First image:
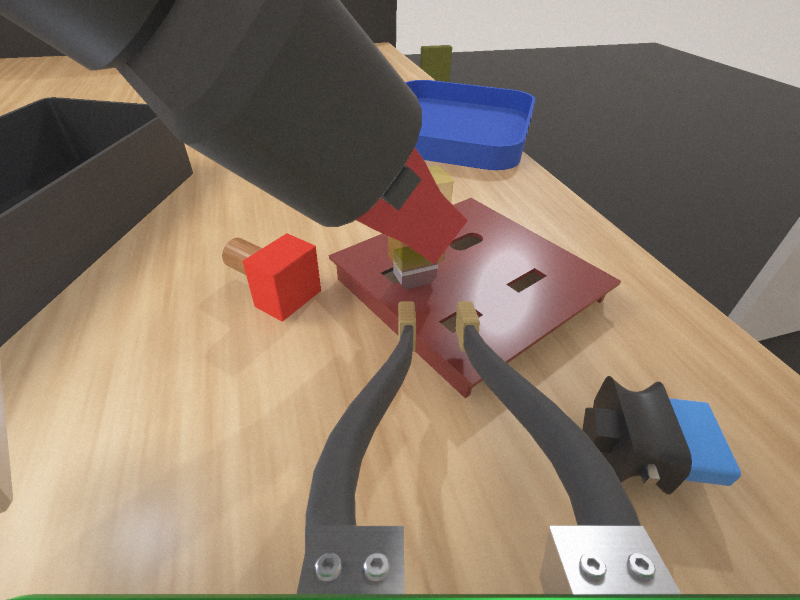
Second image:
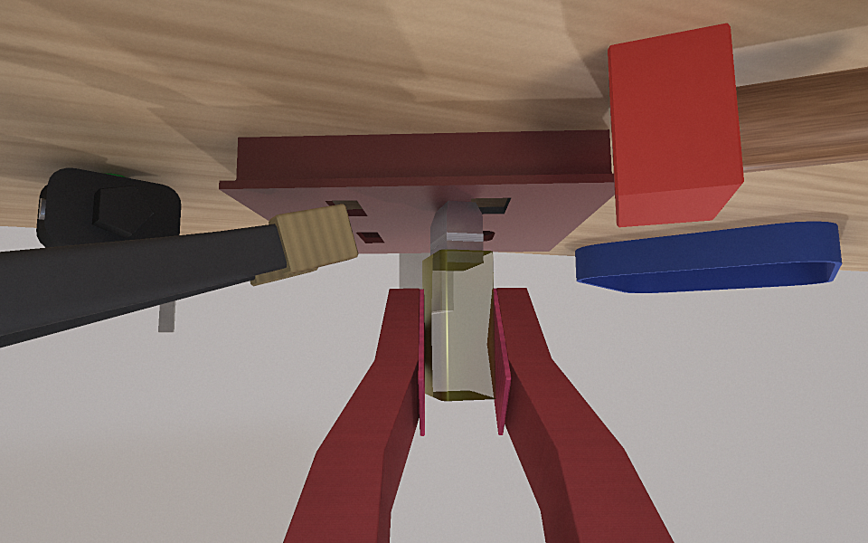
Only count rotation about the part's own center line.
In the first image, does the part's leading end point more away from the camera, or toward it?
away
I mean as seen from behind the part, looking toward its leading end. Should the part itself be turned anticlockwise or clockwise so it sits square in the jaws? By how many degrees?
anticlockwise, 14°
